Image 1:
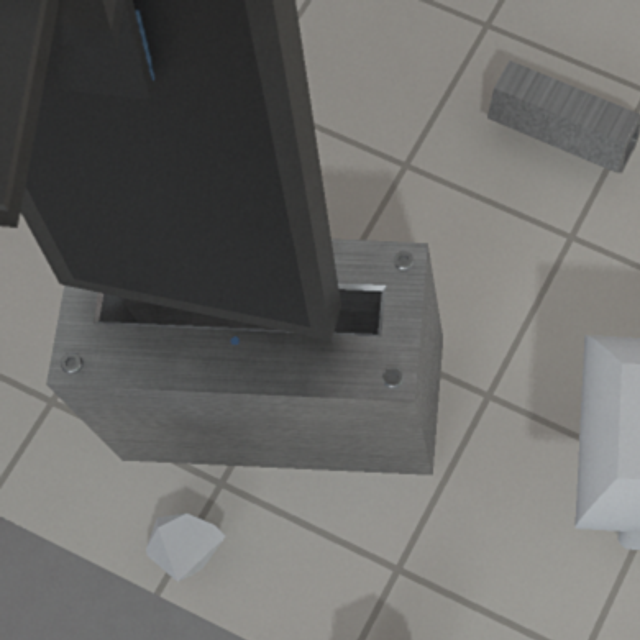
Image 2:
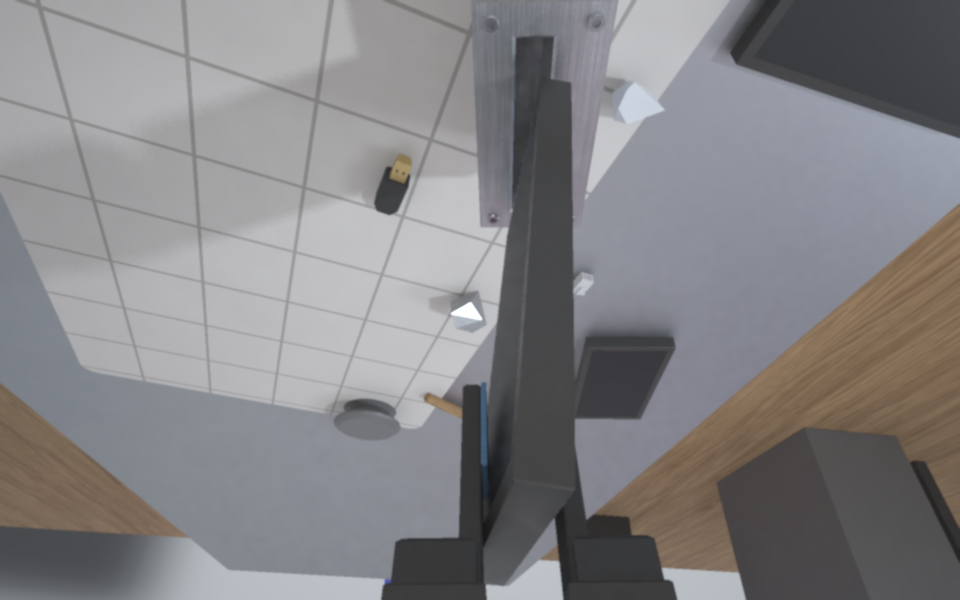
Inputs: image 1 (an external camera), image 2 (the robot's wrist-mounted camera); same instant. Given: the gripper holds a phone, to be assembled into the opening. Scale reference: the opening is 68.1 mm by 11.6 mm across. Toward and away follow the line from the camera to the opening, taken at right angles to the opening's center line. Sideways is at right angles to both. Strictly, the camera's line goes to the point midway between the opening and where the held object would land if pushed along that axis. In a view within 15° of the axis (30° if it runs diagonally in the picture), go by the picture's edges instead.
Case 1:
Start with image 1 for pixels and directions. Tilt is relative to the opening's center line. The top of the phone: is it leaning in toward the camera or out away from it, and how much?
Out away from the camera, 2 degrees
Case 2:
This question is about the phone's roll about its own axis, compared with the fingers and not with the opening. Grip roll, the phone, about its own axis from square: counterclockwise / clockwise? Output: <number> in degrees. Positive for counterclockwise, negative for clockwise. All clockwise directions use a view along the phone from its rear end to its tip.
-9
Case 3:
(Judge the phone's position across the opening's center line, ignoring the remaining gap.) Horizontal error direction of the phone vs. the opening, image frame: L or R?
L
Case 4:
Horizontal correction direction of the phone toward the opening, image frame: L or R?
R
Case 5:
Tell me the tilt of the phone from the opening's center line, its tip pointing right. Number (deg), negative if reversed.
-5
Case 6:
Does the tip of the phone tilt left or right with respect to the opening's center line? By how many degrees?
5° left
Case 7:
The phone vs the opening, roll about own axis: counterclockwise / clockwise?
Clockwise
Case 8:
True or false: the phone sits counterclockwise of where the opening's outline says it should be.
False.
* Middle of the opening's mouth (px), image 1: (240, 304)
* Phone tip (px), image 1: (201, 296)
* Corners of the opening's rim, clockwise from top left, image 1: (104, 276), (381, 289), (377, 333), (97, 320)
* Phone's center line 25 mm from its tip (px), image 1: (182, 242)
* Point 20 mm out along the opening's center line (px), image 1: (222, 270)
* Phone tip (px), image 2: (534, 169)
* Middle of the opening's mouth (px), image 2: (529, 137)
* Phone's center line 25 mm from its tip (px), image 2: (531, 215)
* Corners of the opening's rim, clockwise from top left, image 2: (515, 39), (554, 38), (540, 209), (511, 210)
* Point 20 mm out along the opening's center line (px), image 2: (531, 173)
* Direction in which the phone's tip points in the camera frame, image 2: [0.11, -0.75, 0.65]
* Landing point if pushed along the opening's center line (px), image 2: (533, 154)
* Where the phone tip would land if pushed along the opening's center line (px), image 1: (209, 310)
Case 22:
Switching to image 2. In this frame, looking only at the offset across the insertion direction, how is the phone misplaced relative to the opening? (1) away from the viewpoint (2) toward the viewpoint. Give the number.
1
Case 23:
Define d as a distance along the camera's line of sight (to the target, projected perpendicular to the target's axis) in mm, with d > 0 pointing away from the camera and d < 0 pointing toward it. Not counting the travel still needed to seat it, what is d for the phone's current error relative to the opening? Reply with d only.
7
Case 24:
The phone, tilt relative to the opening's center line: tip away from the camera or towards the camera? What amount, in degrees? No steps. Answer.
4° away
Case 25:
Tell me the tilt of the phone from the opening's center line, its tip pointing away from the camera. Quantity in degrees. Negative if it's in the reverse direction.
4
